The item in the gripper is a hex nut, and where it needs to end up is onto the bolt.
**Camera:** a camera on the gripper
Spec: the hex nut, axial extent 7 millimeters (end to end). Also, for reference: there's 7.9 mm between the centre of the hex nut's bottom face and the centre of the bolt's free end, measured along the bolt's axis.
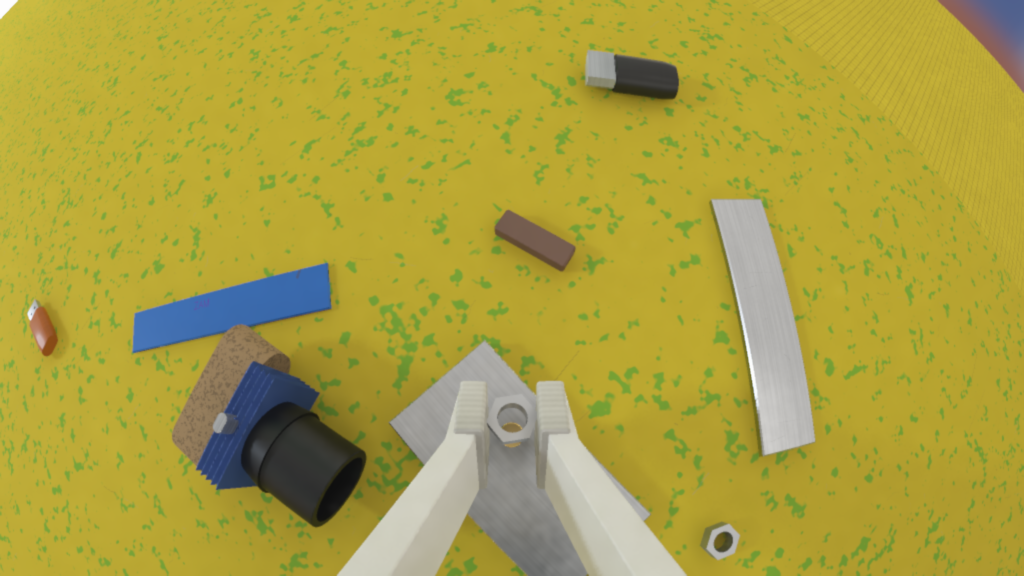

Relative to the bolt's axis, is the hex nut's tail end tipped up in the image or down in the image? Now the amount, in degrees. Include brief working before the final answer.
Bottom at (511, 421)
10 mm back along its center line: (512, 415)
If it were straight, that would be at (511, 420)
The difference has a component of 4.5 px up in the image
At about 3.63 px/mm, that's 4.5 / 3.63 = 1.2 mm
Its tail end leans asin(1.2 / 10) = 7° that way, so its bottom points down in the image
So: up, 7°

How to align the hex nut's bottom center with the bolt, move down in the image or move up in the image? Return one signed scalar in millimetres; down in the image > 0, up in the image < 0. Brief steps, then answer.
Bottom at (511, 421), bolt at (511, 434)
Gap along the axis ≈ 7.9 mm
Pushed straight on, it lands at (511, 423)
Its miss has a component of 11.8 px up in the image
Scale that way ≈ 3.18 px/mm
Offset = 11.8 / 3.18 = 3.7 mm
So: 3.7

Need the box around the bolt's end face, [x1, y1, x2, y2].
[499, 422, 523, 446]

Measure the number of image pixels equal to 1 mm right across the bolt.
3.2

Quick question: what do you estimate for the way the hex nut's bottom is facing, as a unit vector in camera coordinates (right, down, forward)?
[-0.04, 0.45, 0.89]

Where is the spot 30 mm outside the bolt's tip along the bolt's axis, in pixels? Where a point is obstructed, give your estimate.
(511, 432)
